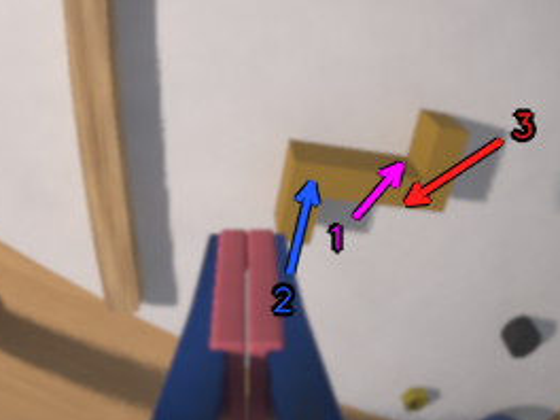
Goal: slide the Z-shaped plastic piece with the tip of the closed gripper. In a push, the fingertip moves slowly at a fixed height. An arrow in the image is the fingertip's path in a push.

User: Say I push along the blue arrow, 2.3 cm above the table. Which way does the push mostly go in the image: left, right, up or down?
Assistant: up

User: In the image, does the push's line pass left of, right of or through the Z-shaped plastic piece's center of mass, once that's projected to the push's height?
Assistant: Left of it

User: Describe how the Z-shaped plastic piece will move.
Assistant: It slides, and turns clockwise by about 30° (seen from above).
